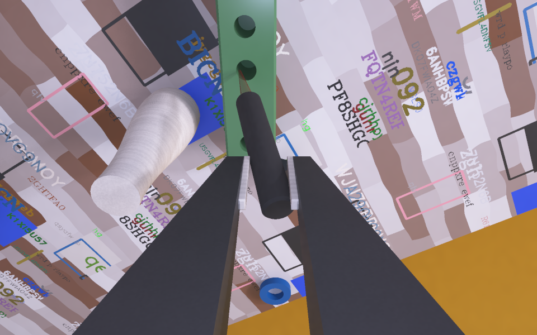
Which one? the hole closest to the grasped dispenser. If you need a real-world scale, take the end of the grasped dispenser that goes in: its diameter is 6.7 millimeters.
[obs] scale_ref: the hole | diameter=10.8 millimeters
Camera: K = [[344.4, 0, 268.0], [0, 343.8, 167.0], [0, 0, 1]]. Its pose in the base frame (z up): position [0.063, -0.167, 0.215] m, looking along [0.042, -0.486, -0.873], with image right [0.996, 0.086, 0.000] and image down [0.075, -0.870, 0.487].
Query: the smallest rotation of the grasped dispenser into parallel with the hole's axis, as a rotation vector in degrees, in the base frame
[-14, -13, 0]

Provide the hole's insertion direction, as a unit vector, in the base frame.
[0.00, 0.00, -1.00]

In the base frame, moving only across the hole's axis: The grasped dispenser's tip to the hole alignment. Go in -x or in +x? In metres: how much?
0.0035 m +x

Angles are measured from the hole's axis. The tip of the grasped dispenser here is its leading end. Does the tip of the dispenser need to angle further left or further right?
Further right

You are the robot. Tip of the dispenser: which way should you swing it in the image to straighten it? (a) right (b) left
a

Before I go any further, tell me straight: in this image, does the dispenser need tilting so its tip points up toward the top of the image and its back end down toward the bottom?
No

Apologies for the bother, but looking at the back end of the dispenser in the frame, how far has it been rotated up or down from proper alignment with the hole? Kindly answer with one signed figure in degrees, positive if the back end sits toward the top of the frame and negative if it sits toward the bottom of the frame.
-15.3°

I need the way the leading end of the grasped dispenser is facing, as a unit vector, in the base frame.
[-0.22, 0.25, -0.94]
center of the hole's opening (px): (246, 70)
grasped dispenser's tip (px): (239, 70)
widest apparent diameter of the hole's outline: 21 px
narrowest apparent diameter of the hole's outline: 20 px
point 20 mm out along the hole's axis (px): (243, 80)
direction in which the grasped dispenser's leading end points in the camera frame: [-0.20, -0.69, 0.69]

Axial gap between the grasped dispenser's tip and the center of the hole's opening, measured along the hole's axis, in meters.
Hard to tell when looking along the axis: roughly 0.0000 to 0.0060 m. A look from the side would settle it.
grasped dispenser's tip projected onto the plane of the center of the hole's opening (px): (239, 70)
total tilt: 19.4°
